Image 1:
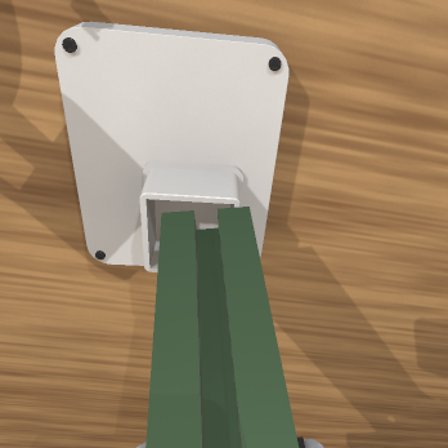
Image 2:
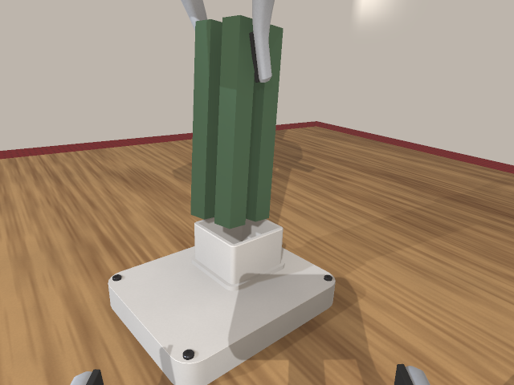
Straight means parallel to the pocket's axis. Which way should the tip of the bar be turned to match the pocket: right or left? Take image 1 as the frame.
Right
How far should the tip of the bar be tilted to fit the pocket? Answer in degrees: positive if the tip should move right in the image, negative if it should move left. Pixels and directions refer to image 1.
+4.3°
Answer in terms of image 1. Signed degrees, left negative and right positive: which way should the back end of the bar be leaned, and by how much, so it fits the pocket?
-4.3°
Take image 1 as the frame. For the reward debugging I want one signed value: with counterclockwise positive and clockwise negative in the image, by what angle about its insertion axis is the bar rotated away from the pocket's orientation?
6.5°
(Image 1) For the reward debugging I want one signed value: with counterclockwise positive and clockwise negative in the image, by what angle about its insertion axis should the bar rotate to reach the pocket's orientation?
-6.5°
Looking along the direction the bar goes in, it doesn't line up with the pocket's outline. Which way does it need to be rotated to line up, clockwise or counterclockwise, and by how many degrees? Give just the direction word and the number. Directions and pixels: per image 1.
clockwise 6.5
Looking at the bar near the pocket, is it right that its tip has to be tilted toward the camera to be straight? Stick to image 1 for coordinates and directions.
No
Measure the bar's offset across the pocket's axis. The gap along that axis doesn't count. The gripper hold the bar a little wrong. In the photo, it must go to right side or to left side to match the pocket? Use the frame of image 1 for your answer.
Left side
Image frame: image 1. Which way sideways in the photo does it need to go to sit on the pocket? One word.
left
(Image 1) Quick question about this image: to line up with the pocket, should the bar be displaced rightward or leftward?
It should be displaced leftward.
